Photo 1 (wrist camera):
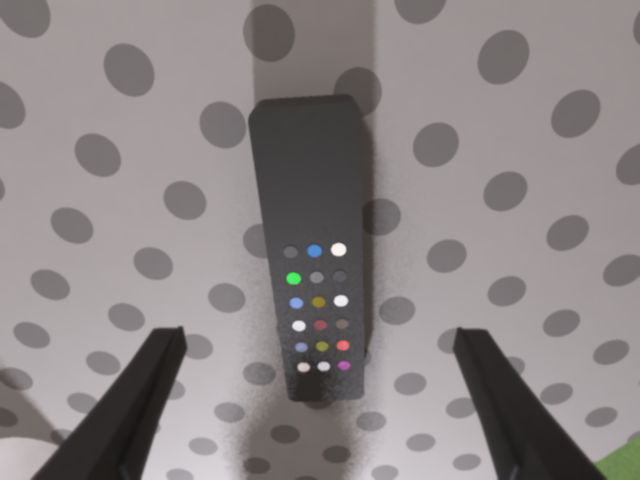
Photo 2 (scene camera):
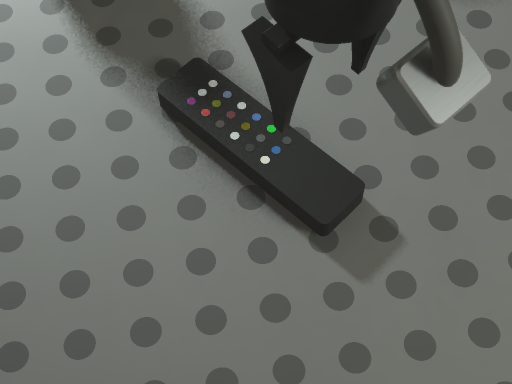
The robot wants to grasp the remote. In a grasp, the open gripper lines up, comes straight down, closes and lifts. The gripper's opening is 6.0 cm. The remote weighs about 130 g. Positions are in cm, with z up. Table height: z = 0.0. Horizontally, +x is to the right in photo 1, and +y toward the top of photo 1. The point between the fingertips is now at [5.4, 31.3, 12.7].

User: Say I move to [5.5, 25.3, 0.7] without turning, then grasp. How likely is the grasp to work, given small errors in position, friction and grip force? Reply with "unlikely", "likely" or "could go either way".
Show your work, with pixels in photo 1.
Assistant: Open fingertips: [266, 269] and [376, 269]
Their height above the table: 0.7 cm
Way in: clear.
The fingers overlap it by 1.2 cm from their tips.
Width at the pads: 4.8 cm
Once gripped, the pads press on it head-on.
Weight: about 130 g
Center of mass: [317, 273], 0.2 cm horizontally from the middle of where it's gripped
The pads can hold that.
Answer: likely

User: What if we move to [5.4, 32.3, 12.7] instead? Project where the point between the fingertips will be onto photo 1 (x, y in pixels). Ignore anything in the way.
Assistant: [320, 302]

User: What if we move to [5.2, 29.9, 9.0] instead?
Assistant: [311, 291]

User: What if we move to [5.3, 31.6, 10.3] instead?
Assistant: [314, 268]
